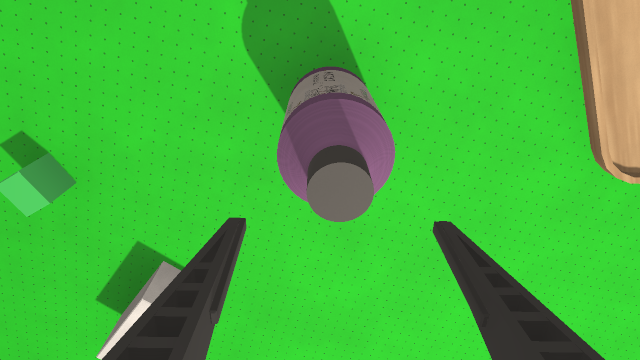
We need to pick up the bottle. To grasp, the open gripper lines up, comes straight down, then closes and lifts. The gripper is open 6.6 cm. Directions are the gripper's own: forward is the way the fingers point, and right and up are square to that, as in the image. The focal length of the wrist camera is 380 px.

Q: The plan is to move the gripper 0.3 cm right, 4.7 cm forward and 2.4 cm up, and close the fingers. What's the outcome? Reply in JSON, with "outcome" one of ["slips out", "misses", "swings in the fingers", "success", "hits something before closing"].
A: {"outcome": "misses"}
